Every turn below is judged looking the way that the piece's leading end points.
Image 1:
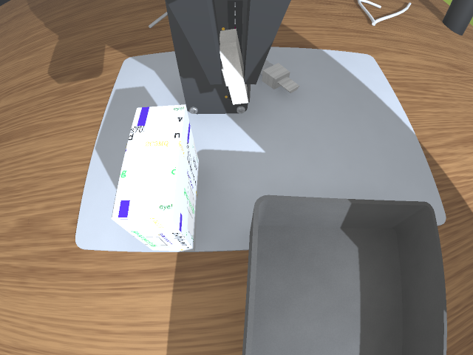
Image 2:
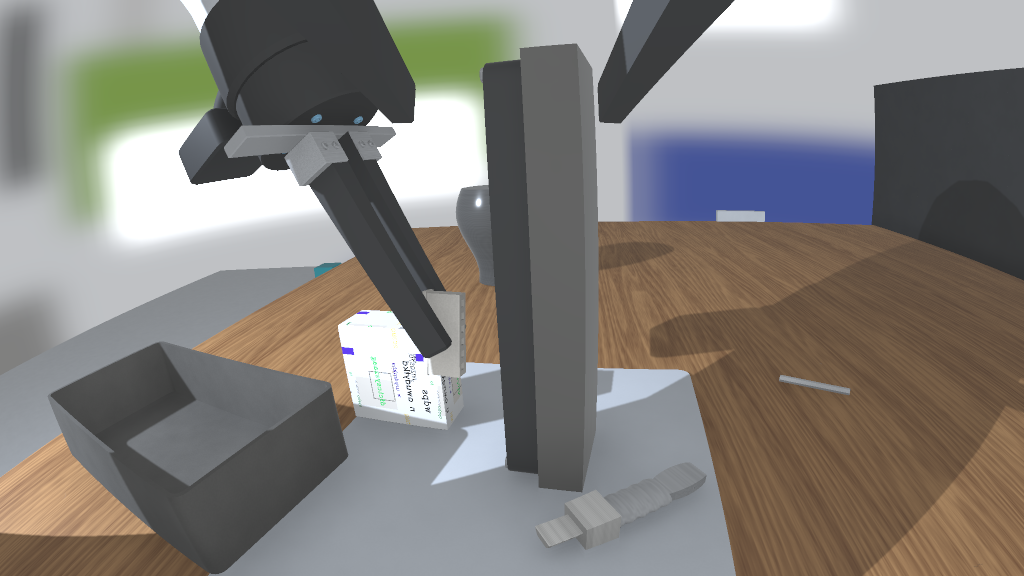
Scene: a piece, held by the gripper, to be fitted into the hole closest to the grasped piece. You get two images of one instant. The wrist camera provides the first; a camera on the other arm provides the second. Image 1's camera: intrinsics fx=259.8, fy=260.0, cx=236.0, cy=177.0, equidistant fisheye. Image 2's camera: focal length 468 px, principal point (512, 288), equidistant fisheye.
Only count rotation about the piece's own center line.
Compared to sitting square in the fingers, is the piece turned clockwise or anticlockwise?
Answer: Anticlockwise
